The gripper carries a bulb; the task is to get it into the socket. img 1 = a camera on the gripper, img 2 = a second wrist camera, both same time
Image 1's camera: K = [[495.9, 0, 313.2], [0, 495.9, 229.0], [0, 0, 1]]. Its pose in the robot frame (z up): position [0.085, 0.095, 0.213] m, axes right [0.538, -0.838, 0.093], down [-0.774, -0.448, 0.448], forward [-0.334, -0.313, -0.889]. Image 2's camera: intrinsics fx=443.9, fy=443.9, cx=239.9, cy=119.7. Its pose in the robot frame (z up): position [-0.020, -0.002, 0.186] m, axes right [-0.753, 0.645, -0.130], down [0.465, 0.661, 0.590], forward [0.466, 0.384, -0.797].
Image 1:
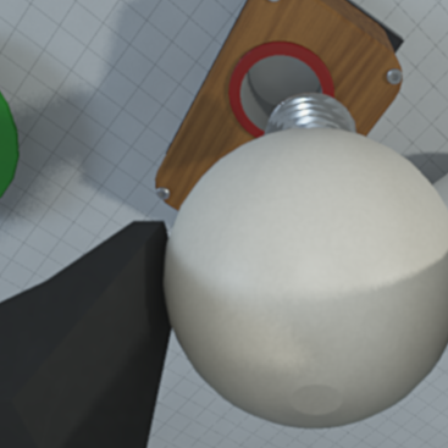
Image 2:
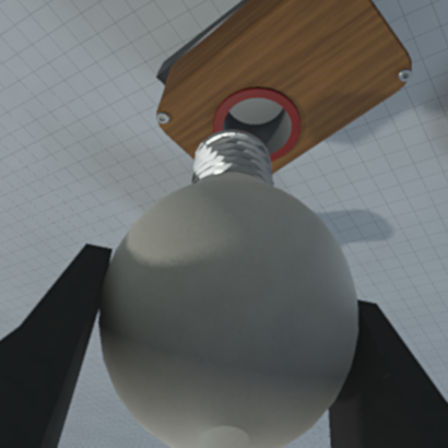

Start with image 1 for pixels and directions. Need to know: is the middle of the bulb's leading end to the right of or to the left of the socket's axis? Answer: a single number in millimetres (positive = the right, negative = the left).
+10
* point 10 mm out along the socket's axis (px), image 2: (257, 142)
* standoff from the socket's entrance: 27 mm
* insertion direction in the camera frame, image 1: [0.00, -0.57, 0.82]
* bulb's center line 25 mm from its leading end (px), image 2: (231, 207)
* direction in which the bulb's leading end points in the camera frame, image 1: [-0.01, -0.61, 0.79]
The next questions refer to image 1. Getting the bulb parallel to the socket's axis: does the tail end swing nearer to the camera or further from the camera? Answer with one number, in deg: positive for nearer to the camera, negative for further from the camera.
+3
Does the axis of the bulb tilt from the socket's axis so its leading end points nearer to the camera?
yes
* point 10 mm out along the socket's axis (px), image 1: (279, 108)
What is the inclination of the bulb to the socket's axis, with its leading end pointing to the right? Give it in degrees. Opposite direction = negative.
-1
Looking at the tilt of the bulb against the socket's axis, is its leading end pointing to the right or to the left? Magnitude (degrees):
left, 1°
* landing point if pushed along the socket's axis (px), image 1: (311, 99)
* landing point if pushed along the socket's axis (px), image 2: (234, 120)
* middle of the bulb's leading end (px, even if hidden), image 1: (310, 133)
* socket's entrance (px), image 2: (257, 128)
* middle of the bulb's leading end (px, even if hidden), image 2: (233, 160)
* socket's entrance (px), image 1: (281, 97)
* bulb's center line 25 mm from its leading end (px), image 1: (311, 180)
